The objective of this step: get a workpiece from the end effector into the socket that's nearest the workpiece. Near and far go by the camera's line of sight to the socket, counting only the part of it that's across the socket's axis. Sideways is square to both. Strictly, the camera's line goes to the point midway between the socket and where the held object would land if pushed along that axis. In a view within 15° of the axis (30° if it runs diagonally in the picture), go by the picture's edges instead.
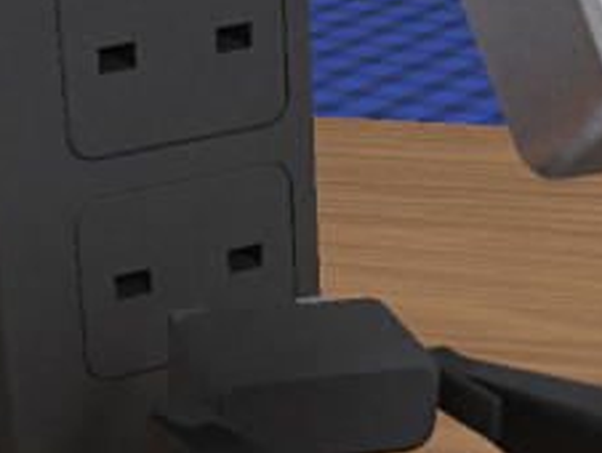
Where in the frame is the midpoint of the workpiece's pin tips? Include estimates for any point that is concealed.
(248, 312)
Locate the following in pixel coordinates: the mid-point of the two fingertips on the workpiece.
(303, 393)
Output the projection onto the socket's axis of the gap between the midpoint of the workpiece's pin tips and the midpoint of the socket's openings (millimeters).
23.4
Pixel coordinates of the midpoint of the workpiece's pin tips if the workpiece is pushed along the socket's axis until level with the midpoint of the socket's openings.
(185, 272)
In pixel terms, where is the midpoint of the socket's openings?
(190, 271)
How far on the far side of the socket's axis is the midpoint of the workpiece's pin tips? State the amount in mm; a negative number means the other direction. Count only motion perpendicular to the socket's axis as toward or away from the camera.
-0.8
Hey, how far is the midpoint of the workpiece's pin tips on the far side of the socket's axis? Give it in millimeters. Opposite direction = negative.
-0.8
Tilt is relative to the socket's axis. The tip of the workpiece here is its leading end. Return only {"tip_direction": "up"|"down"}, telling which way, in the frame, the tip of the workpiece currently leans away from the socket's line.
{"tip_direction": "up"}
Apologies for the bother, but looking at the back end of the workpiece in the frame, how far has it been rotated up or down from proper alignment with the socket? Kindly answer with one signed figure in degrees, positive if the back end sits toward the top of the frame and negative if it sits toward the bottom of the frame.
-9°
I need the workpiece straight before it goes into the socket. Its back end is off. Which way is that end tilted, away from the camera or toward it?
Toward the camera.
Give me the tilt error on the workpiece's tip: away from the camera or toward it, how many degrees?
Away from the camera, 7°
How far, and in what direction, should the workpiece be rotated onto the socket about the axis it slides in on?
4 degrees counterclockwise
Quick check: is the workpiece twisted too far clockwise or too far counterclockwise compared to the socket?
clockwise
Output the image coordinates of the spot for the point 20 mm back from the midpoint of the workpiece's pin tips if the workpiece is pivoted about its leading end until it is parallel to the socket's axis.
(308, 350)
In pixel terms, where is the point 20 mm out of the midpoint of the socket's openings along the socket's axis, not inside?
(244, 305)
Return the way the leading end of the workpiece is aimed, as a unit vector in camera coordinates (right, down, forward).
[-0.37, -0.38, 0.85]
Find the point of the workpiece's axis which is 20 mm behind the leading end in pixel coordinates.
(285, 360)
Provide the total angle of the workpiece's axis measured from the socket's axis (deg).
12
